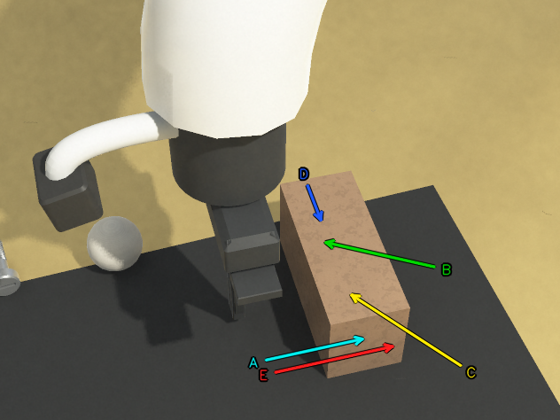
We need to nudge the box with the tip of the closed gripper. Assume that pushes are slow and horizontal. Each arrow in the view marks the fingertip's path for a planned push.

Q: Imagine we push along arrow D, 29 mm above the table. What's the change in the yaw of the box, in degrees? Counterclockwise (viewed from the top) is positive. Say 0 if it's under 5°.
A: 0
